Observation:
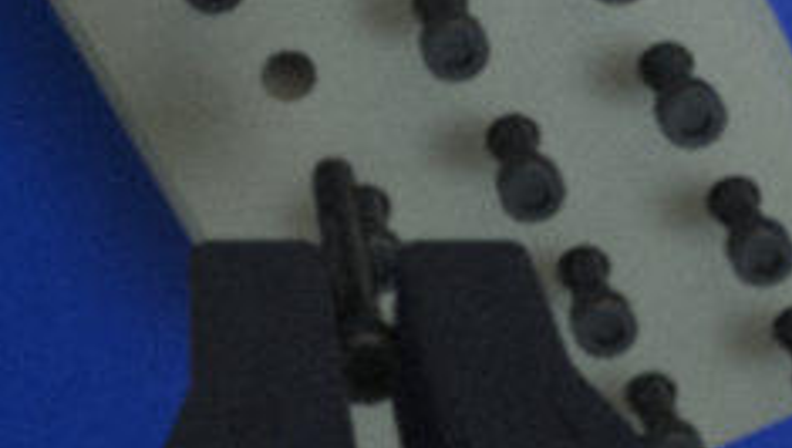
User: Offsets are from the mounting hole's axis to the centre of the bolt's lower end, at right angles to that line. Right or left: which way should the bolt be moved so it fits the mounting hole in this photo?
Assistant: left
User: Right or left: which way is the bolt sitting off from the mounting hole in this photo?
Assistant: right
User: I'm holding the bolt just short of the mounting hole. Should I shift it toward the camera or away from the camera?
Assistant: I should shift it toward the camera.
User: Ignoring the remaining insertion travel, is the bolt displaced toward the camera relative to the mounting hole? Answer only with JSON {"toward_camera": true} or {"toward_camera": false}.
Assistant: {"toward_camera": false}
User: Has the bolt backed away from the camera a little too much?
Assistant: Yes
